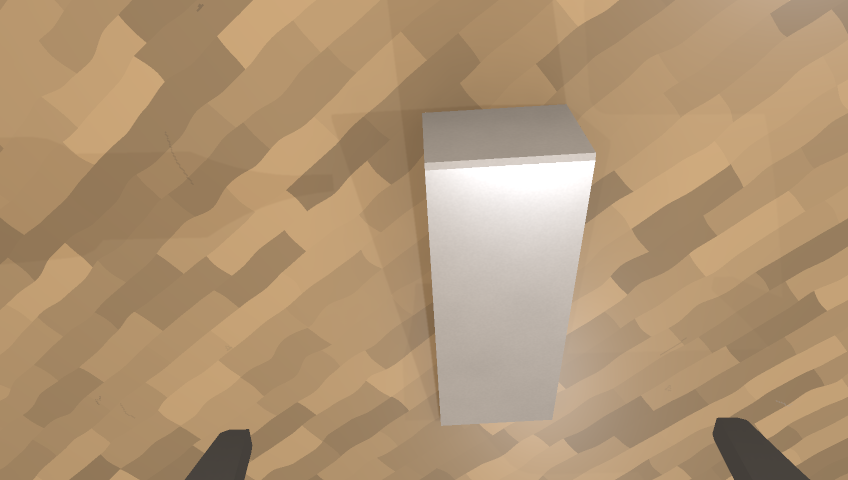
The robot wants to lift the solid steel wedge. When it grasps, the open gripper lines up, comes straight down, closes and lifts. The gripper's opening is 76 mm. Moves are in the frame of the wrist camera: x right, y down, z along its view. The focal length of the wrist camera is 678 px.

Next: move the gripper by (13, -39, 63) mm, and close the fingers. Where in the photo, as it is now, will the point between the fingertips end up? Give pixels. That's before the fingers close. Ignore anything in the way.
(511, 208)

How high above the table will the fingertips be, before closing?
31 mm

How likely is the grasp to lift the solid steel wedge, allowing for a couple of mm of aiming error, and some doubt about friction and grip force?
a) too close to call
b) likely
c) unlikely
a

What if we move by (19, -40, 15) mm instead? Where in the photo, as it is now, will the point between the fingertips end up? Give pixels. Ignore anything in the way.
(579, 193)

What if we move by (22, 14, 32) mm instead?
(572, 454)
